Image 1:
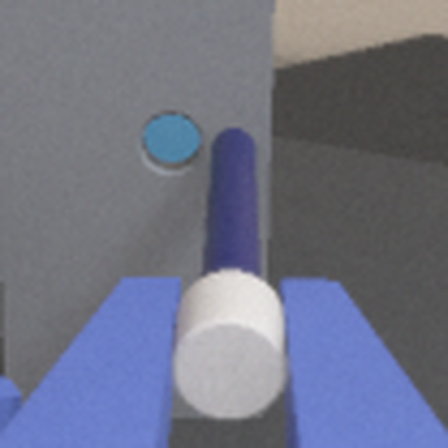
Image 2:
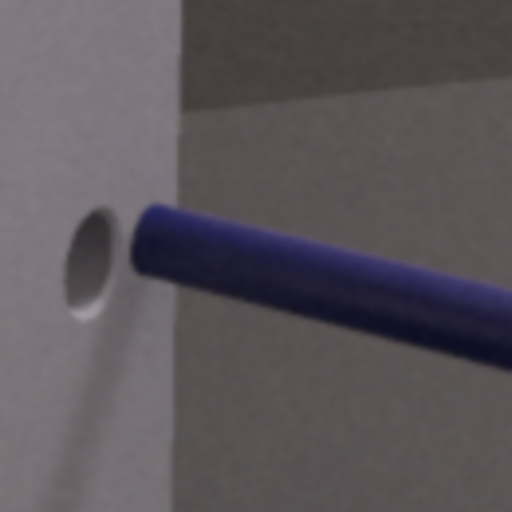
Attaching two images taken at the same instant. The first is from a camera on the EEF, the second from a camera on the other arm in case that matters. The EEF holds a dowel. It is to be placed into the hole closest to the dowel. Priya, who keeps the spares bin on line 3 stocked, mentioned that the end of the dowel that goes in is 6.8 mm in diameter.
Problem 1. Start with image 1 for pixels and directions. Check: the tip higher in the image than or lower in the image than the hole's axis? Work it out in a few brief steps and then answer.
Tip at (233, 149), hole at (171, 143)
Gap along the axis ≈ 0.3 mm
Pushed straight in, it lands at (233, 149)
Its miss has a component of 5.5 px down in the image
Scale that way ≈ 6.47 px/mm
Offset = 5.5 / 6.47 = 0.9 mm
=> lower
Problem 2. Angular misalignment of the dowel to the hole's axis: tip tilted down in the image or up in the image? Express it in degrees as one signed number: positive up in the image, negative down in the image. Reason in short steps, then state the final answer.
Tip at (233, 149)
50 mm back along its center line: (231, 269)
If it were straight, that would be at (241, 256)
The difference has a component of 13.2 px down in the image
At about 8.2 px/mm, that's 13.2 / 8.2 = 1.6 mm
Its tail end leans asin(1.6 / 50) = 2° that way, so its tip points up in the image
=> 2
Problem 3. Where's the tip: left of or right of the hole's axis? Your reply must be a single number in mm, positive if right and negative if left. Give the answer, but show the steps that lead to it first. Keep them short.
Tip at (233, 149), hole at (171, 143)
Gap along the axis ≈ 0.3 mm
Pushed straight in, it lands at (233, 149)
Its miss has a component of 62.1 px right
Scale that way ≈ 6.71 px/mm
Offset = 62.1 / 6.71 = 9.3 mm
=> 9.3
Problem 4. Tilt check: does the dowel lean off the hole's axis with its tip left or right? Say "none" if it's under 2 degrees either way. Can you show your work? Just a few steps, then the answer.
Tip at (233, 149)
50 mm back along its center line: (231, 269)
If it were straight, that would be at (241, 256)
The difference has a component of 9.9 px left
At about 8.76 px/mm, that's 9.9 / 8.76 = 1.1 mm
Its tail end leans asin(1.1 / 50) = 1° that way, so its tip points right
=> none
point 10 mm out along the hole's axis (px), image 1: (169, 160)
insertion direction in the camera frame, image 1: [-0.02, -0.32, 0.95]
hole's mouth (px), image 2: (94, 263)
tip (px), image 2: (149, 239)
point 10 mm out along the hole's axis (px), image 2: (196, 284)
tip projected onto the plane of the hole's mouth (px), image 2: (146, 238)
